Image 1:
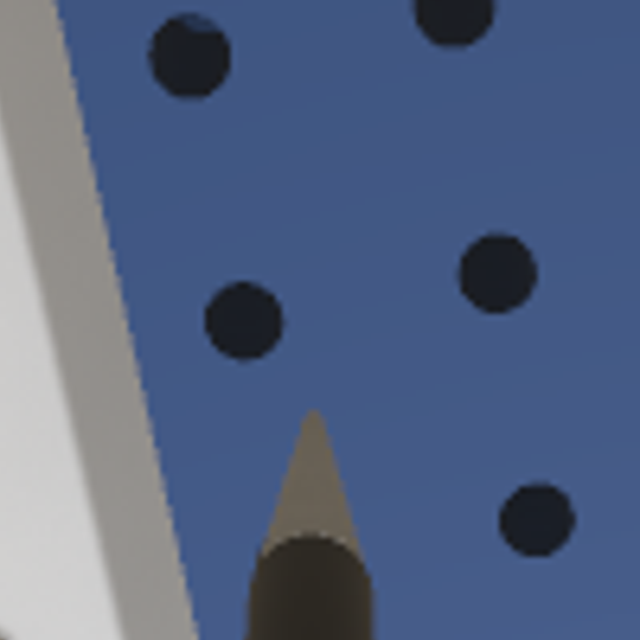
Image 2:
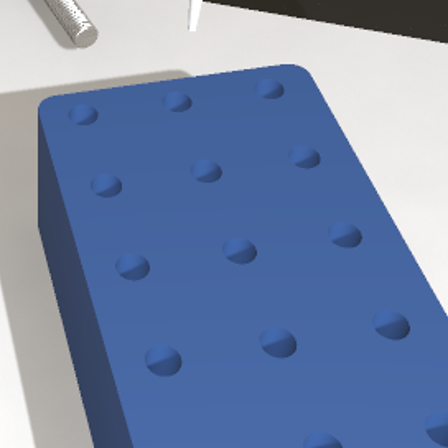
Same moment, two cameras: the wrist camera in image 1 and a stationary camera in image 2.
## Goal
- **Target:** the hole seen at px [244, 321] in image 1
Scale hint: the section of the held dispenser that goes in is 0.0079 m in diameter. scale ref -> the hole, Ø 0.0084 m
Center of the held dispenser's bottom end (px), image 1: x=313, y=419
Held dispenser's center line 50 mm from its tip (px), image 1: x=310, y=599
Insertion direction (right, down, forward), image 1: [-0.02, -0.45, 0.89]
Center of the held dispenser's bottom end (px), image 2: x=191, y=29
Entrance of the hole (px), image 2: x=132, y=266
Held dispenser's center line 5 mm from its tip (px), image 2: x=194, y=9
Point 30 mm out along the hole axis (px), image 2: x=142, y=186
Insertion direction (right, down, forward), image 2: [0.04, 0.68, 0.74]
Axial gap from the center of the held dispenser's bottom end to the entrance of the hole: 69.0 mm
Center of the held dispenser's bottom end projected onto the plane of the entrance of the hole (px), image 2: x=160, y=241
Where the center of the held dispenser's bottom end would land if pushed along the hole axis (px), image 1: x=314, y=244

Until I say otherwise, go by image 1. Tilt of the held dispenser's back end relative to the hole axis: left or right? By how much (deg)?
0 degrees

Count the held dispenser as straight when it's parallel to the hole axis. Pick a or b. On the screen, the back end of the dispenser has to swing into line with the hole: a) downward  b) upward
a

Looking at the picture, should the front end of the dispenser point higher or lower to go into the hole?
higher

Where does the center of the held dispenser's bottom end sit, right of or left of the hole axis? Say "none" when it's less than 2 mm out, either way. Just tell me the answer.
Right

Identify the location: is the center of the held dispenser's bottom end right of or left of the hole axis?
Right

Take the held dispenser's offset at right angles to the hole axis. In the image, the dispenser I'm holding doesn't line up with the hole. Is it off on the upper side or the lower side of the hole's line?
upper

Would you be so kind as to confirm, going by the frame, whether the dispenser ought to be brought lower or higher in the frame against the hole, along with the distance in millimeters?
Lower, 8.1 mm
